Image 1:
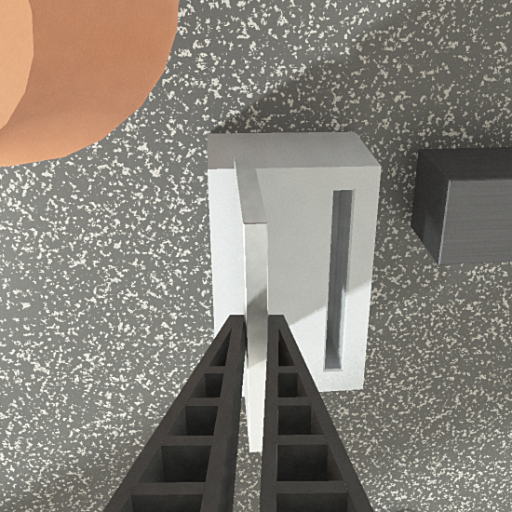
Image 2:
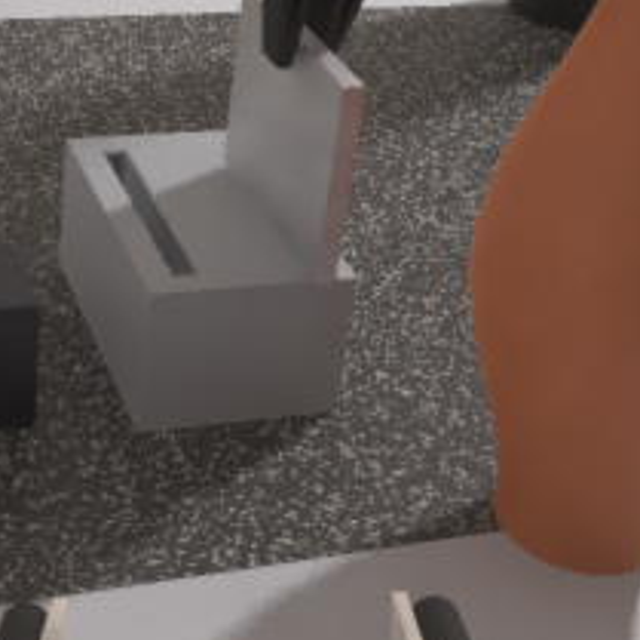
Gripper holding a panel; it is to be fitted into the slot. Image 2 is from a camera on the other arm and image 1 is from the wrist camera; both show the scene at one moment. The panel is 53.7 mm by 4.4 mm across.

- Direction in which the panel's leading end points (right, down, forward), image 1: [-0.13, -0.45, 0.88]
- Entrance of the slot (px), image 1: [337, 286]
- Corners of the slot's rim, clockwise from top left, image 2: [103, 151], [125, 150], [198, 273], [174, 274]
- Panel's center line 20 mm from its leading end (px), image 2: [287, 130]

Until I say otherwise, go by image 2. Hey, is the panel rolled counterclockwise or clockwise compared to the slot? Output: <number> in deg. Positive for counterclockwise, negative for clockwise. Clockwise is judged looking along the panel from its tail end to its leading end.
1
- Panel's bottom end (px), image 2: [275, 218]
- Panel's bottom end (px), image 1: [246, 258]

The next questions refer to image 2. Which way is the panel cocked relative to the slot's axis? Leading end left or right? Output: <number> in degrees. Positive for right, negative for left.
0

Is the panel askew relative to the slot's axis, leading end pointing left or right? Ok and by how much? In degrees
0°
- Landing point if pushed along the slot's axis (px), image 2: [275, 223]
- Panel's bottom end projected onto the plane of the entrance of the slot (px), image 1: [245, 256]
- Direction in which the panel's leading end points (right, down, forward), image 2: [-0.09, 0.87, 0.48]
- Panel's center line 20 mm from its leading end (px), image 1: [251, 296]
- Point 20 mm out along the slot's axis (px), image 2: [155, 119]

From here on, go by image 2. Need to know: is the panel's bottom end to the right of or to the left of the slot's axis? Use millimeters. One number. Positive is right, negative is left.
26.4

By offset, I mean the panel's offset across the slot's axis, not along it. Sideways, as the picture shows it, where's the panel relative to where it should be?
Too far right
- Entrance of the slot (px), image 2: [148, 208]

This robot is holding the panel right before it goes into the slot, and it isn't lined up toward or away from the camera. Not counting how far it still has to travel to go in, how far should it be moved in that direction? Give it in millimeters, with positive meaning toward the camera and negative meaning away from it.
-0.7 mm

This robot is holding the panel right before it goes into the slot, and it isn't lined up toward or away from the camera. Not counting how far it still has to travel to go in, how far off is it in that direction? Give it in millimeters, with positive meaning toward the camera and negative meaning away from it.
+0.7 mm
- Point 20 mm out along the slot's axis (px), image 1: [353, 326]
